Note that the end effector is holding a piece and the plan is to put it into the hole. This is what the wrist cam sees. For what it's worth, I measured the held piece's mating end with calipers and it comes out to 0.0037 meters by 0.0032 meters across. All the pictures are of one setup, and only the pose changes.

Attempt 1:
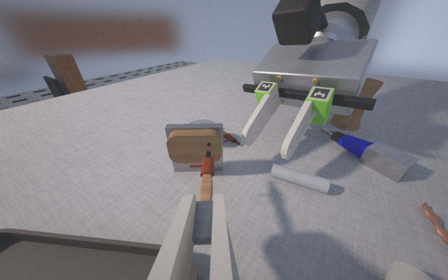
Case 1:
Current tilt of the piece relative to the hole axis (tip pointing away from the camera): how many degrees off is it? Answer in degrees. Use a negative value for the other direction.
0
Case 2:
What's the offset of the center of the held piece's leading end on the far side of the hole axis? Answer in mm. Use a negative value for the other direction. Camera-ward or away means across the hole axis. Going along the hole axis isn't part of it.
0.0
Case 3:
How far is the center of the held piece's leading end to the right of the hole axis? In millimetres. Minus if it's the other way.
0.0
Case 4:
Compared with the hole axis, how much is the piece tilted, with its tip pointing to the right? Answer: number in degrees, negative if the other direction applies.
0
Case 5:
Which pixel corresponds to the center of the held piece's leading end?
(208, 152)
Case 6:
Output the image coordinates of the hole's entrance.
(208, 144)

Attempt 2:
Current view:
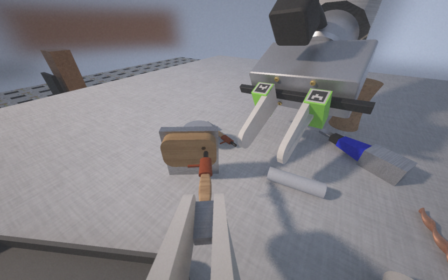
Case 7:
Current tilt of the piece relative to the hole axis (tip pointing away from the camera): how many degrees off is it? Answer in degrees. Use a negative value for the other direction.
1
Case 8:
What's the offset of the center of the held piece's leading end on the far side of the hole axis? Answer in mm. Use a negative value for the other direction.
-1.7
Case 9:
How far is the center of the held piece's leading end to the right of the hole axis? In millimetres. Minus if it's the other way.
2.0
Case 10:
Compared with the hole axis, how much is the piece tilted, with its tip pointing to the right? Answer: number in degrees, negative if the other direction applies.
-2
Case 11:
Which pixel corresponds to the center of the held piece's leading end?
(205, 152)
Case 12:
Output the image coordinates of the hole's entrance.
(203, 148)

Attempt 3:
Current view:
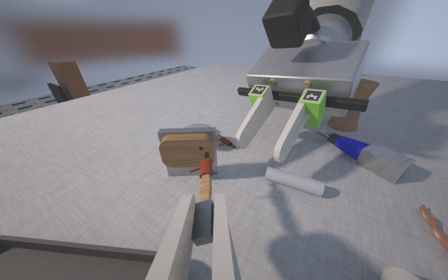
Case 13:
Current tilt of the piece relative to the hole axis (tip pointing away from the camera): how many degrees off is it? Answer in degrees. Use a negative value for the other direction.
0
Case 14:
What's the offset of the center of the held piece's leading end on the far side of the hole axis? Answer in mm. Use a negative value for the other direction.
-2.3
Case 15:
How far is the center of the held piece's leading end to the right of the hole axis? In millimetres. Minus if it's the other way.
4.7
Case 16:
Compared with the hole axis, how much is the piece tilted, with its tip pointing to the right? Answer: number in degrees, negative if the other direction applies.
-1
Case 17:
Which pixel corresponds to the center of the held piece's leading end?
(206, 153)
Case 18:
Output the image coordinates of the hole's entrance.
(201, 148)

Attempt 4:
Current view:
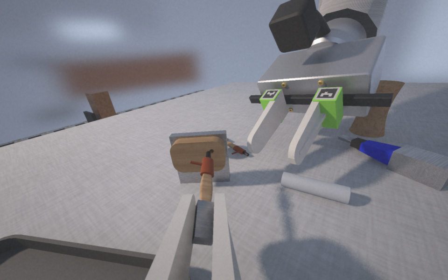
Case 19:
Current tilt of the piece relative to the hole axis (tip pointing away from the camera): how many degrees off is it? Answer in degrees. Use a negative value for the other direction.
-7
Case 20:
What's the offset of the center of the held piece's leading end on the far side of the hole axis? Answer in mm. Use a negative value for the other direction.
-1.5
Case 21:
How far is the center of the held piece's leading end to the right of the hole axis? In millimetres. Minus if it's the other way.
-2.2
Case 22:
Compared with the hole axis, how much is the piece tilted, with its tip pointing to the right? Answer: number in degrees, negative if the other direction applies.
-6
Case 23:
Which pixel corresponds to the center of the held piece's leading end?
(208, 152)
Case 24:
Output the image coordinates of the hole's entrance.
(211, 151)

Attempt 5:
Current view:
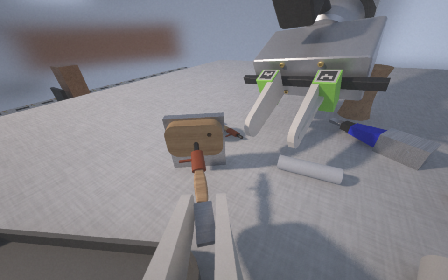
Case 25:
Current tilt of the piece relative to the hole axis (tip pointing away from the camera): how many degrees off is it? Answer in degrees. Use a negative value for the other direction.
-12
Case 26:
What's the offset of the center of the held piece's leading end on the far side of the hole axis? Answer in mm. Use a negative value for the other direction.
3.3
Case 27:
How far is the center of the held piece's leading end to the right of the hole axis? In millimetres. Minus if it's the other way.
-9.0
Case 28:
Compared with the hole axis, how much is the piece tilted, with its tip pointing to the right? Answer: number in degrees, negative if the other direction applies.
-11
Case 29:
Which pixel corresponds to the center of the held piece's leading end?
(196, 143)
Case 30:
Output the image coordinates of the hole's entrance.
(209, 134)

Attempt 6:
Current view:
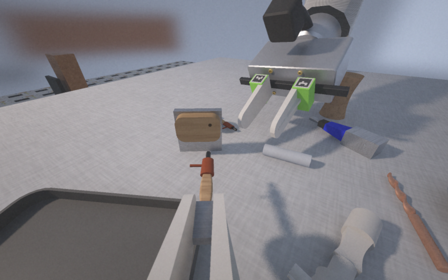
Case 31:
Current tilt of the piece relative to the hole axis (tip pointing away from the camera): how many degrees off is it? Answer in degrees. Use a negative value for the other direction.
0
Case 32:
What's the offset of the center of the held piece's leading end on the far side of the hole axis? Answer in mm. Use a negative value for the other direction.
0.1
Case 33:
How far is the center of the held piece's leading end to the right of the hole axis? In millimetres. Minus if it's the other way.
0.0
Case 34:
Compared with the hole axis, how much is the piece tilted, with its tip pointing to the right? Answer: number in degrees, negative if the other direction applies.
0
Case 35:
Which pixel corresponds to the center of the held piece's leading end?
(208, 152)
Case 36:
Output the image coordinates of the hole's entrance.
(210, 125)

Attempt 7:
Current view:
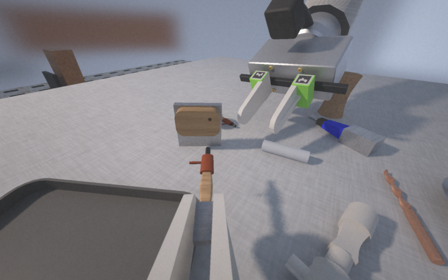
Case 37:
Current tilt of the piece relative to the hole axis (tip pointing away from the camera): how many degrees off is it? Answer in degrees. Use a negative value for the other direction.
-6
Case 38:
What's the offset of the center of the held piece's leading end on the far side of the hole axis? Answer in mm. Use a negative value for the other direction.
0.1
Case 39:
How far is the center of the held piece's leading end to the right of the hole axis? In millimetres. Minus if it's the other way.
0.0
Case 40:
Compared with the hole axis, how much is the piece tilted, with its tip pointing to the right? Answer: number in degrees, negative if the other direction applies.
-1
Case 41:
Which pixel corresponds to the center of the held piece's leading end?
(208, 148)
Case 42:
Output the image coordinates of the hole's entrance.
(209, 119)

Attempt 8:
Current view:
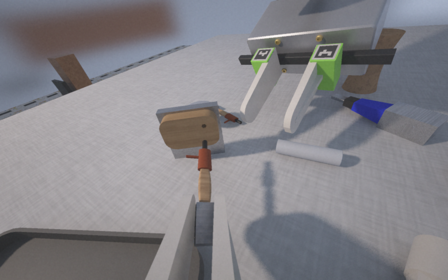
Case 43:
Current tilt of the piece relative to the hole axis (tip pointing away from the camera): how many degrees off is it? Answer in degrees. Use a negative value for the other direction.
-9
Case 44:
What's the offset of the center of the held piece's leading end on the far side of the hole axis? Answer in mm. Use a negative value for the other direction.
5.1
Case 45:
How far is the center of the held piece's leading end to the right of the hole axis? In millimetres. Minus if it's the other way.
1.3
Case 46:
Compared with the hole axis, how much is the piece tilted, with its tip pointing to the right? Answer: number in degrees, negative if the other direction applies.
-2
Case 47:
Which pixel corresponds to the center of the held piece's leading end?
(204, 141)
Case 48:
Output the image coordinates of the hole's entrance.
(204, 126)
